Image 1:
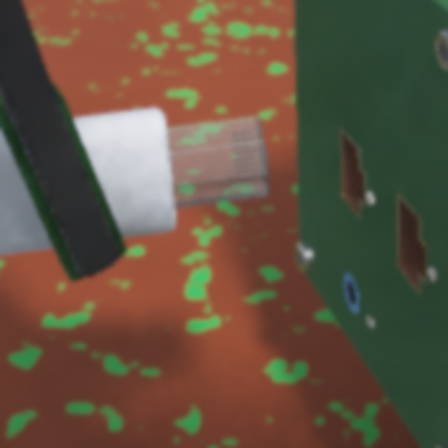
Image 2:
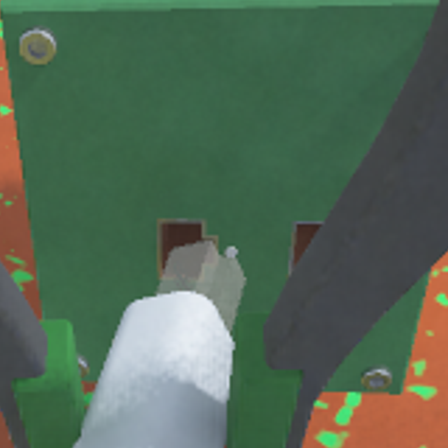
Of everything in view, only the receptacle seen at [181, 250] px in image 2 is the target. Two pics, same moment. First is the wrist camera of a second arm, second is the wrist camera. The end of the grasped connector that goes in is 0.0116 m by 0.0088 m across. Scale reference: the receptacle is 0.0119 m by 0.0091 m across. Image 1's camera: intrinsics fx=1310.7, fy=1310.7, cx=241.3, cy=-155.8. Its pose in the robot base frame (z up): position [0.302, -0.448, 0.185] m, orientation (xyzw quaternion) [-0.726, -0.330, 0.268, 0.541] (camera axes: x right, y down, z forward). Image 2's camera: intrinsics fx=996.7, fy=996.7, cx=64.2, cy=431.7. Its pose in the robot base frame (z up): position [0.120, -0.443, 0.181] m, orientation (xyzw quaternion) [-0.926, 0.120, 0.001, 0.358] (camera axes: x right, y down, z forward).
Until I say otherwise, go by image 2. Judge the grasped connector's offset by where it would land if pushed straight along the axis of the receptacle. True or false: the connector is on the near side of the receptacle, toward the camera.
True
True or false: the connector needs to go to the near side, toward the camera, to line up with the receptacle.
False
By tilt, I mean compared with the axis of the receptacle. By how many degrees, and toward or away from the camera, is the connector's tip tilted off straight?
2 degrees, toward the camera.
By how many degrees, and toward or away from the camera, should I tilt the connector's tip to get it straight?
2 degrees, away from the camera.
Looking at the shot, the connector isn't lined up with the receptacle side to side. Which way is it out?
Right
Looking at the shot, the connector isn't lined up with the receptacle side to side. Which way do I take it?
Left
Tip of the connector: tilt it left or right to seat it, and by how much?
Left by 9°
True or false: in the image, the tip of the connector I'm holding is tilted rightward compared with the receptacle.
True
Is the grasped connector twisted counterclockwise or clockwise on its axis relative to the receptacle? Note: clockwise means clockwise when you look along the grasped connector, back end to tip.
counterclockwise
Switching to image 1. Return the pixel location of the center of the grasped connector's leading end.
(262, 155)
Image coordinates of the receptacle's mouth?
(350, 173)
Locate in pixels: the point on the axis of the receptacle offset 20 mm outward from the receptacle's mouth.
(237, 196)
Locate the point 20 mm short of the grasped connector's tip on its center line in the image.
(135, 172)
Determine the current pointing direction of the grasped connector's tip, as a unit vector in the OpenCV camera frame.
[0.98, -0.10, 0.15]
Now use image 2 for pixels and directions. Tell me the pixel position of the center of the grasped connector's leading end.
(206, 272)
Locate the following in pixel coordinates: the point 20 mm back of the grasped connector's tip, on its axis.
(177, 364)
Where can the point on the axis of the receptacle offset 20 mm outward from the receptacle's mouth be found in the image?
(172, 329)
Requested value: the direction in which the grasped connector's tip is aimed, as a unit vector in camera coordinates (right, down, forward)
[0.29, -0.75, 0.60]
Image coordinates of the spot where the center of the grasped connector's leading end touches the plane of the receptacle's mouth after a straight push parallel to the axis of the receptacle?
(212, 204)
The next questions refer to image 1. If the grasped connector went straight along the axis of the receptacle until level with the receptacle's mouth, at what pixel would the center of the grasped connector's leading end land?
(362, 135)
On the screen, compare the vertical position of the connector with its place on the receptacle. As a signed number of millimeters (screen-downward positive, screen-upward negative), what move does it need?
+5.5 mm
